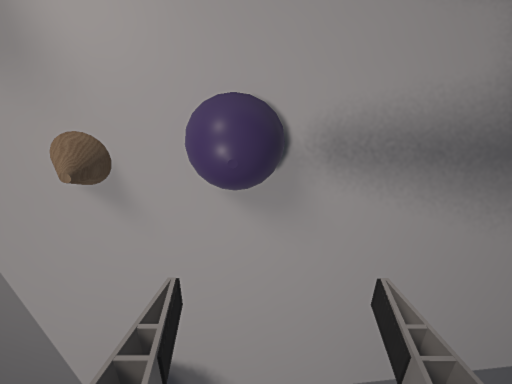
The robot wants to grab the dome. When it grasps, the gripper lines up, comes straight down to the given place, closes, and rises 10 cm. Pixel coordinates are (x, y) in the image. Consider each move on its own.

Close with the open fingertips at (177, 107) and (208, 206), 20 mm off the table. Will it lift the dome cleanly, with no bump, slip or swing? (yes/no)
no

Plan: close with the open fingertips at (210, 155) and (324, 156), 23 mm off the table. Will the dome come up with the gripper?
No.
